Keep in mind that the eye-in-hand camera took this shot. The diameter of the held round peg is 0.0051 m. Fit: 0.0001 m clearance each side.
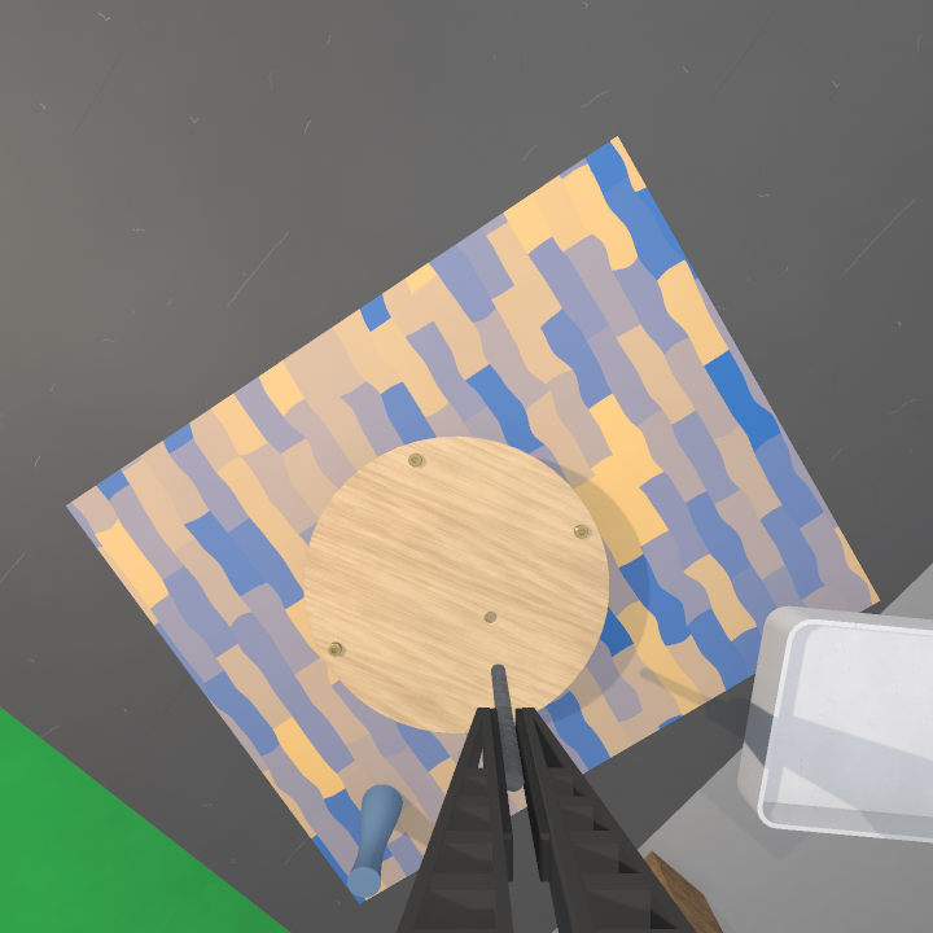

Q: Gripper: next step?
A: It's lined up and straight, so slide it straight in.
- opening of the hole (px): (490, 618)
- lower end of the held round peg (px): (498, 670)
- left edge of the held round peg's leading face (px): (491, 671)
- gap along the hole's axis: 36.6 mm
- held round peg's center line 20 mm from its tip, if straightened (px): (504, 714)
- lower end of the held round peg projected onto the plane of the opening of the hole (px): (491, 618)
